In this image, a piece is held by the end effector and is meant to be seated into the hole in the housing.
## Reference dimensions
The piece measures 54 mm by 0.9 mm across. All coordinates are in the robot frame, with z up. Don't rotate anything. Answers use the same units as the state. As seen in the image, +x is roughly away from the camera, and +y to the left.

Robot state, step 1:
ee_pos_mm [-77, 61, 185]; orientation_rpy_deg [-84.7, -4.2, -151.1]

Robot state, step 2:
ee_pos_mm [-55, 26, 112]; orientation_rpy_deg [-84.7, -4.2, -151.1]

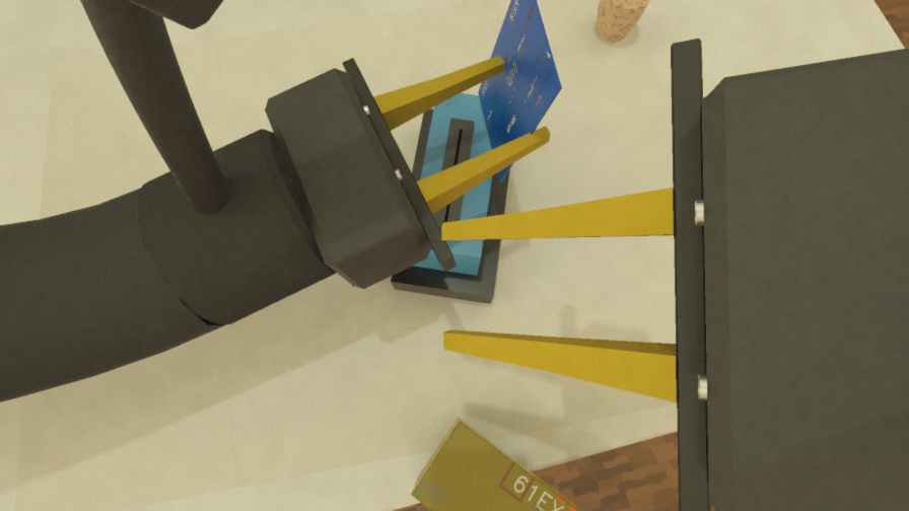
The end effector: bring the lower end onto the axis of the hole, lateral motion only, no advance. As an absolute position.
[-77, 44, 112]

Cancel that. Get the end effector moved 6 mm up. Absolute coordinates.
[-55, 26, 118]

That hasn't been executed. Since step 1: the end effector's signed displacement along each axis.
[22, -35, -73]

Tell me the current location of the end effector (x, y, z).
[-55, 26, 112]
